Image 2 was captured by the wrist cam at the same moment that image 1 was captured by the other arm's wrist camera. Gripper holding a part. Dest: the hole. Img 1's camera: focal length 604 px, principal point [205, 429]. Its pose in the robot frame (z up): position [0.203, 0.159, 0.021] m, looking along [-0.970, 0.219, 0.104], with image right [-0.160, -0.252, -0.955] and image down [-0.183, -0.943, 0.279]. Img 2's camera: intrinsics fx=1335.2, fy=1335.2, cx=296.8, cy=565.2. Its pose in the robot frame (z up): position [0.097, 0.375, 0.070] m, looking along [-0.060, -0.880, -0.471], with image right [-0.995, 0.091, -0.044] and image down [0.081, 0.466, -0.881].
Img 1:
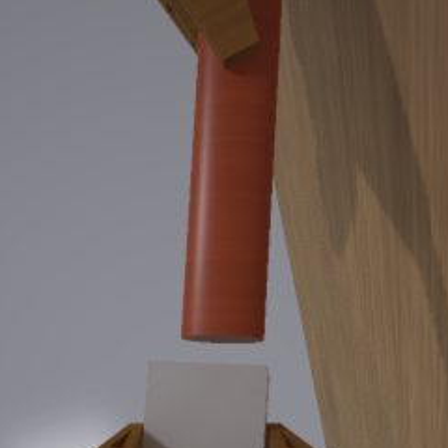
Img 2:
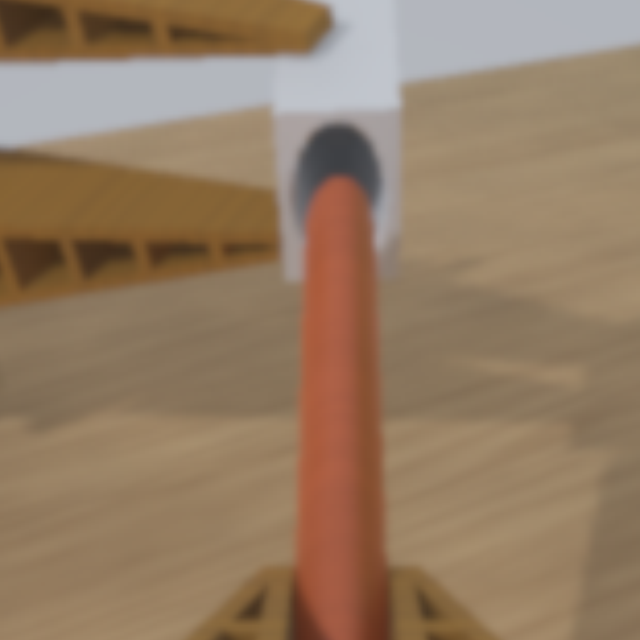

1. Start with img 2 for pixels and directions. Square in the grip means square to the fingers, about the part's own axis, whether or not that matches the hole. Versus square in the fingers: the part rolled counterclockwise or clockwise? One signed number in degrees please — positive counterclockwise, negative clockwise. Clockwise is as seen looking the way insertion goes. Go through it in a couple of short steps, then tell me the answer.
Across its tip, its midline runs from [305, 241] to [375, 240]
Square in the fingers, that would run from [305, 241] to [375, 240]
So it's rolled about 0°
=> 0
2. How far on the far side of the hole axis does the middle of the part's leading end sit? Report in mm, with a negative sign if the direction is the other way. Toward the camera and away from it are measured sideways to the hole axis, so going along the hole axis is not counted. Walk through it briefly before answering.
Img 2: tip at [340, 241], hole at [339, 199]
Img 1: tip at [222, 339], hole at [211, 368]
Let g be the gap along the axis, d the offset away from img 2's camera, and s the offset to the right in img 2
s ≈ 0.1 mm
In img 2 it looks 5.2 mm out along the axis: 0.53 g + 0.85 d = 5.2
In img 1 it looks 6.6 mm out along the axis: 0.99 g + 0.02 d - 0.15 s = 6.6
Solving: g = 6.6 mm, d = 2.0 mm
=> 2.0
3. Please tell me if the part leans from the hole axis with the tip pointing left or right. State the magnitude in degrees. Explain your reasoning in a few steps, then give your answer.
Tip at [340, 241]
50 mm back along its center line: [341, 518]
If it were straight, that would be at [341, 518]
The difference has a component of 0.0 px left
At about 9.73 px/mm, that's 0.0 / 9.73 = 0.0 mm
Its tail end leans asin(0.0 / 50) = 0° that way
=> 0°
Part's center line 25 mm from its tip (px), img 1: [228, 228]
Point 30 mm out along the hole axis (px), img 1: [219, 235]
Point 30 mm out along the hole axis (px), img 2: [339, 342]
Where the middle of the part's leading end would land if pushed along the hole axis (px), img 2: [340, 212]
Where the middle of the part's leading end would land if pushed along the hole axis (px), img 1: [220, 369]
